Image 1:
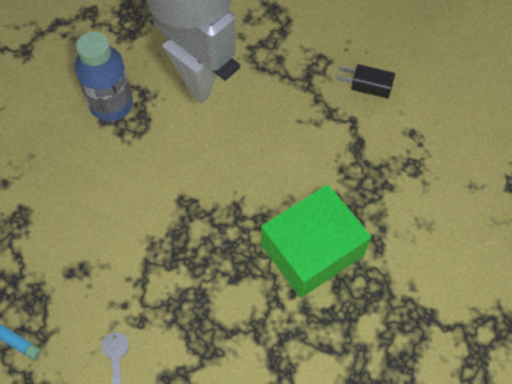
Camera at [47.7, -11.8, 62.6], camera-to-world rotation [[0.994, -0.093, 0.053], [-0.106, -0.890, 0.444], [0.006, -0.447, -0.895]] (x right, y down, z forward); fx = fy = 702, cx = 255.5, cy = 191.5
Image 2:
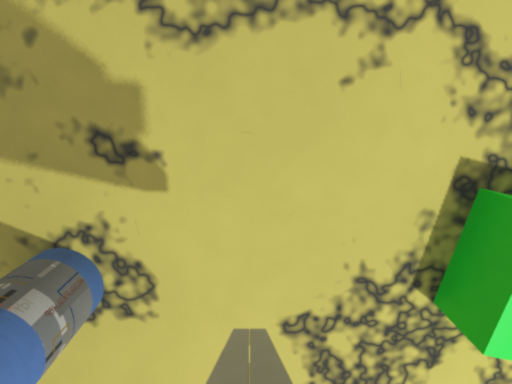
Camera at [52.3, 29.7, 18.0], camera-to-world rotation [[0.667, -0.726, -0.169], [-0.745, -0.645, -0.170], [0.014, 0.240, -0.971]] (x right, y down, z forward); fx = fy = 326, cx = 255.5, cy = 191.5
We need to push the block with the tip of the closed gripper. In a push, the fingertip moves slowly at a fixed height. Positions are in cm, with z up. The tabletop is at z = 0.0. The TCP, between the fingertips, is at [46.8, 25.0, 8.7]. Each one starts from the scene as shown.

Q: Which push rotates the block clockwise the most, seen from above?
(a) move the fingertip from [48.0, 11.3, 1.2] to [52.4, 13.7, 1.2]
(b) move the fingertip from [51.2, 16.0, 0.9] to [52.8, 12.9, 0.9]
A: (a)
